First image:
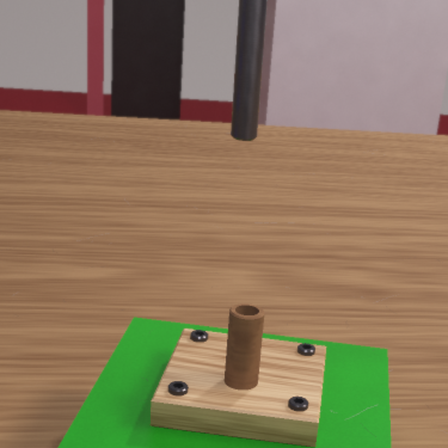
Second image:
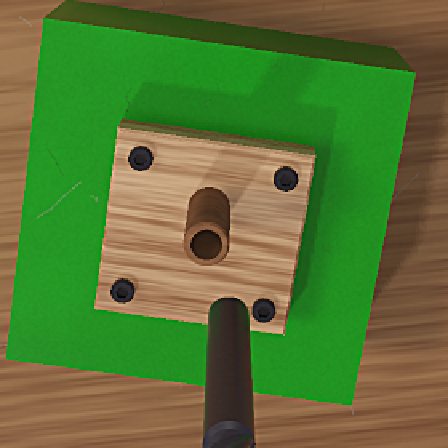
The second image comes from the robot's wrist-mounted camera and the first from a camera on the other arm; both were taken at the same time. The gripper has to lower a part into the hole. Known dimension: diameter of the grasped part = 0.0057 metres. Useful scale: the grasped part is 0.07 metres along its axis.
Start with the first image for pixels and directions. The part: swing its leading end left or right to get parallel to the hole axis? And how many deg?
0 deg
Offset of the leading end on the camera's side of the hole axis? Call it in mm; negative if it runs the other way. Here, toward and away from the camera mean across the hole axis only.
8.5
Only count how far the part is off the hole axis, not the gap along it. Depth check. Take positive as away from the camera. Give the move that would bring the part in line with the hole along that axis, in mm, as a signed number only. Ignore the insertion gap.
+8.5
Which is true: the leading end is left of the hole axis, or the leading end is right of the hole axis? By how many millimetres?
Left, 4.0 mm
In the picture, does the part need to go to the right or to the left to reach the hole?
It needs to go to the right.
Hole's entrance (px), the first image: [247, 310]
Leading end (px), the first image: [243, 138]
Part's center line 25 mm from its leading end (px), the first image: [252, 17]
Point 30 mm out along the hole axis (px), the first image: [257, 193]
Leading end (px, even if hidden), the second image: [228, 313]
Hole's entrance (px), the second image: [206, 244]
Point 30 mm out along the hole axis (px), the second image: [201, 319]
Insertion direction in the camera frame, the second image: [-0.01, -0.20, 0.98]
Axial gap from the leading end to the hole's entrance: 44.8 mm
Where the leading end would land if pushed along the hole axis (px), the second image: [229, 202]
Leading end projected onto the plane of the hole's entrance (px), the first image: [229, 324]
